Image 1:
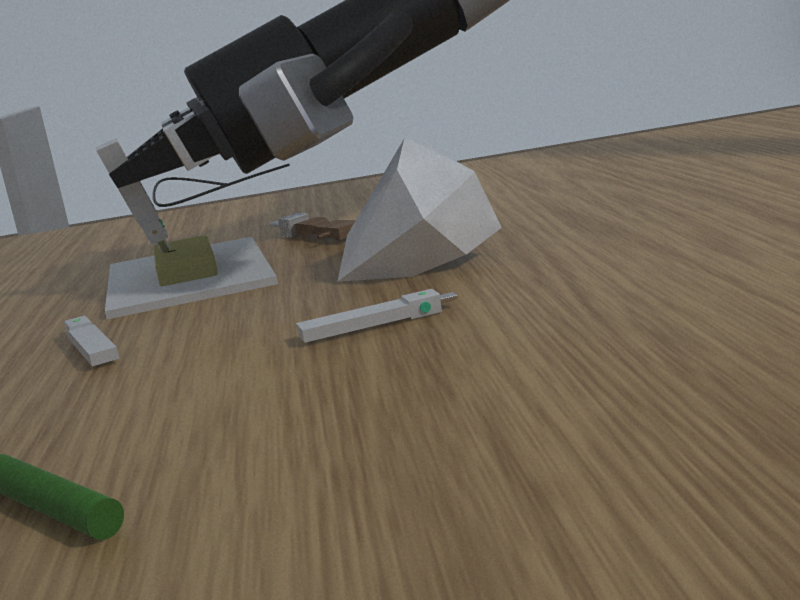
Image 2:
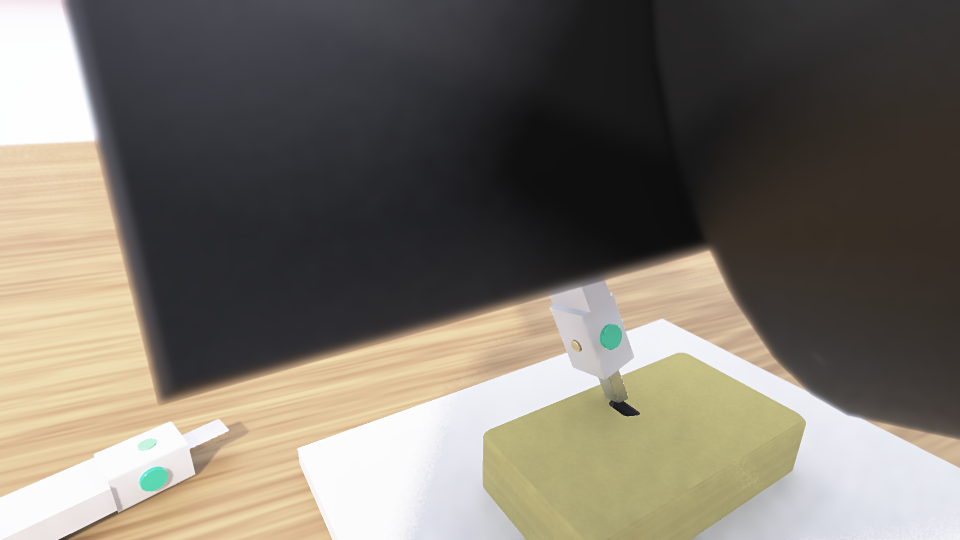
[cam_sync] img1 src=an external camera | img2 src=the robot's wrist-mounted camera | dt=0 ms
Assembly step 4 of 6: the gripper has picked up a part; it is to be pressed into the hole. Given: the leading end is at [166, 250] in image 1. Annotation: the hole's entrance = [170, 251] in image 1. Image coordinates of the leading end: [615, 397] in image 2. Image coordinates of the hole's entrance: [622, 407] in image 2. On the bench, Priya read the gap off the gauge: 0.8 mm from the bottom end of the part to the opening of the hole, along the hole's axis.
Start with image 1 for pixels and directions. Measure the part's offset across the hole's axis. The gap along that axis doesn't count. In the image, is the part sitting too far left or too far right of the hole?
Left
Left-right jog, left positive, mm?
-2.2 mm
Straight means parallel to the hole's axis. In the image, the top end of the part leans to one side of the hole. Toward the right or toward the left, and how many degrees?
Toward the left, 15°
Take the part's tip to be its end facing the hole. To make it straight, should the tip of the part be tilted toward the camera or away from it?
The tip should be tilted 17° toward the camera.
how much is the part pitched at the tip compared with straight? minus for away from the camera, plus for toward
-17°
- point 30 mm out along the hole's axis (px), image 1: [158, 194]
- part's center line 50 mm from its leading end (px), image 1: [120, 169]
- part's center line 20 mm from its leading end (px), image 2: [583, 307]
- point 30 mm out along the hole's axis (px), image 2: [641, 259]
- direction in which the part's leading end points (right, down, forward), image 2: [0.37, 0.88, 0.29]
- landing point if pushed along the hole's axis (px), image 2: [615, 401]
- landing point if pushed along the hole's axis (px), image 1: [166, 252]
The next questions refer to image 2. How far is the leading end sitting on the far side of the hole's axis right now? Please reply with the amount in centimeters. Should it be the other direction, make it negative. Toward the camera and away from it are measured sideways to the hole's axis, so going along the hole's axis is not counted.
0.16
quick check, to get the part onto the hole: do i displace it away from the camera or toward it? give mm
toward the camera, 1.6 mm
